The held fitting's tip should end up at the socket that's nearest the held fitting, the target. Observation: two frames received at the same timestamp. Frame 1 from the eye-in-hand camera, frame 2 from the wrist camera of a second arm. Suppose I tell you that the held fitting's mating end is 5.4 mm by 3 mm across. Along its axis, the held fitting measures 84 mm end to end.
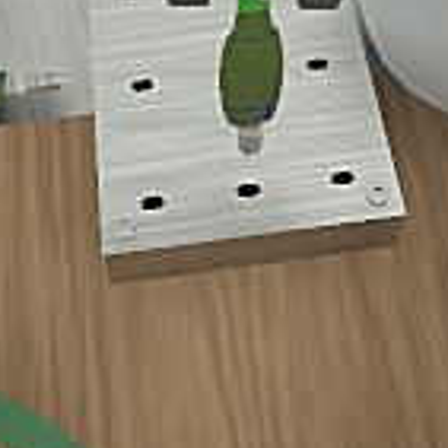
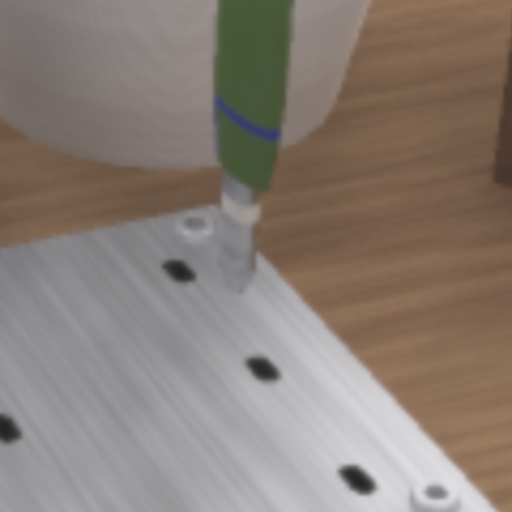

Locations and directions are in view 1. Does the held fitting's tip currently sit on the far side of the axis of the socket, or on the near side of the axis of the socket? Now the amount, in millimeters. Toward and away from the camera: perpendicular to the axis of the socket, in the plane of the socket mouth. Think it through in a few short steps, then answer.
View 1: tip at [249, 151], socket at [248, 190]
View 2: tip at [234, 286], socket at [262, 368]
Let g be the gap along the axis, d the offset away from view 1's camera, and s the offset to the right in view 1
s ≈ 0.4 mm
In view 1 it looks 8.8 mm out along the axis: 0.44 g + 0.9 d = 8.8
In view 2 it looks 9.0 mm out along the axis: 0.83 g - 0.2 d + 0.53 s = 9.0
Solving: g = 11.6 mm, d = 4.1 mm
=> Far side, 4.1 mm
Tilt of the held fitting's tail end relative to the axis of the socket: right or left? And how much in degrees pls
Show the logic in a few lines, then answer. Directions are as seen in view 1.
Tip at [249, 151]
50 mm back along its center line: [252, 27]
If it were straight, that would be at [250, 27]
The difference has a component of 2.5 px right
At about 5.13 px/mm, that's 2.5 / 5.13 = 0.5 mm
Its tail end leans asin(0.5 / 50) = 1° that way, so its tip points left
=> Right, 1 degree
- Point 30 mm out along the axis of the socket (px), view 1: [248, 127]
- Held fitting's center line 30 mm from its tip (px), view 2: [251, 47]
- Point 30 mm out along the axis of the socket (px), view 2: [280, 142]
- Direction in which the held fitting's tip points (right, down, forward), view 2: [-0.03, 0.85, 0.53]
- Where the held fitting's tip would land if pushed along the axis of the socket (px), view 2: [228, 371]
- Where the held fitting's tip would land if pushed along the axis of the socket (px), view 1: [249, 174]
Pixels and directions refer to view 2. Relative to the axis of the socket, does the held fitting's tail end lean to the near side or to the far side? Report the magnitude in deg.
Far side, 1 degree
